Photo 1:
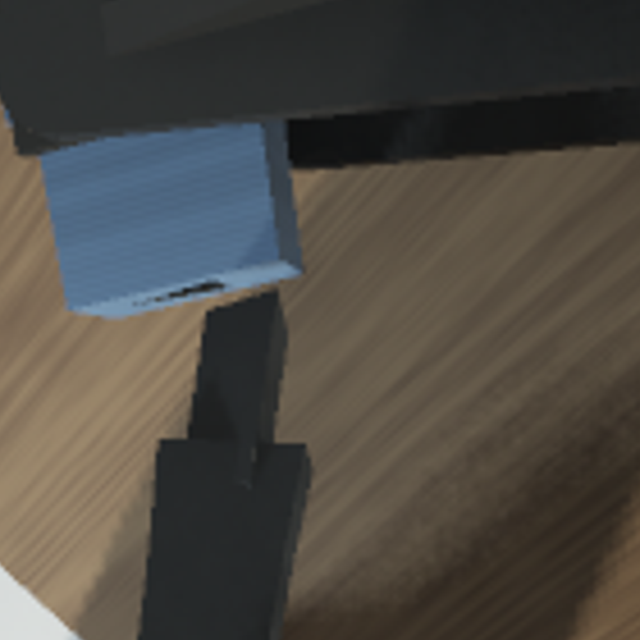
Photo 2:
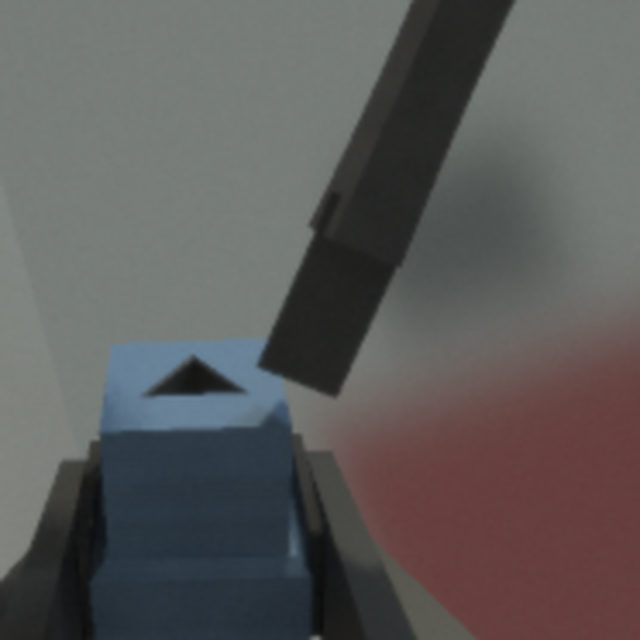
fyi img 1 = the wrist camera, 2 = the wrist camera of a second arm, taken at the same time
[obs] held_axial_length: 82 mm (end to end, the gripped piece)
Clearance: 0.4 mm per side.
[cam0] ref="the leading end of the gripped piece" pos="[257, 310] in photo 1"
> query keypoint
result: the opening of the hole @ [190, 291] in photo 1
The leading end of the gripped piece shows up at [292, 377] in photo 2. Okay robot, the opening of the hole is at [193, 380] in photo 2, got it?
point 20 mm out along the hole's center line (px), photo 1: [231, 556]
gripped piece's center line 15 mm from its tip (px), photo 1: [226, 519]
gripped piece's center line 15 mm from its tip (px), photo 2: [377, 186]
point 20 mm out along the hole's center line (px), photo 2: [184, 132]
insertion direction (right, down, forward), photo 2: [0.04, 0.90, 0.43]
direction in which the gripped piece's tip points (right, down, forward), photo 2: [-0.38, 0.91, 0.19]
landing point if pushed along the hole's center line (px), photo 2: [292, 412]
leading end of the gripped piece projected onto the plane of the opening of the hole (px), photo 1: [251, 265]
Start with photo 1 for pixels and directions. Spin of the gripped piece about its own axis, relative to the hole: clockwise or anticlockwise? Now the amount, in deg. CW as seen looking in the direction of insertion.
1.0° clockwise
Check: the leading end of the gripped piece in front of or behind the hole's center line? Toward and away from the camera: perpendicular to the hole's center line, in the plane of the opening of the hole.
in front
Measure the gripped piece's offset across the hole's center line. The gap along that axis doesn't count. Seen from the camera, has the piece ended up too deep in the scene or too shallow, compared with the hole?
Too shallow
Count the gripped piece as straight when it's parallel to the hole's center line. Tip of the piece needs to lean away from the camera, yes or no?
No
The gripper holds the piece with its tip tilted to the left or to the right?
The tip is tilted to the right.
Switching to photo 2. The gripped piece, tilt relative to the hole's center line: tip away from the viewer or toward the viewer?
toward
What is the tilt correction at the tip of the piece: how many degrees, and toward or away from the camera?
14.9° away from the camera
